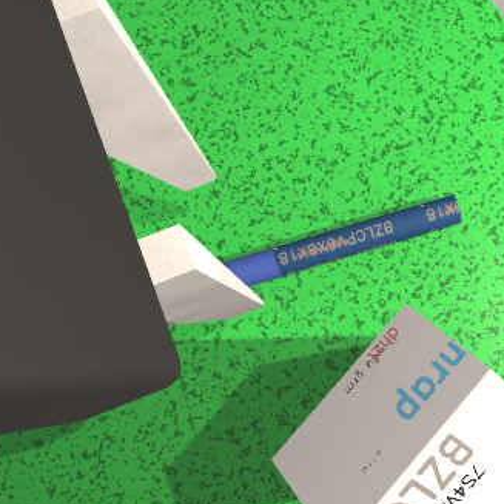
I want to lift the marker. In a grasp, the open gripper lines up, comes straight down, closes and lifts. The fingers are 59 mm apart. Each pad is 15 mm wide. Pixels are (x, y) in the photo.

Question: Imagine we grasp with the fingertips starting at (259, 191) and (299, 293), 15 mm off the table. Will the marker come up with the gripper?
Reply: No
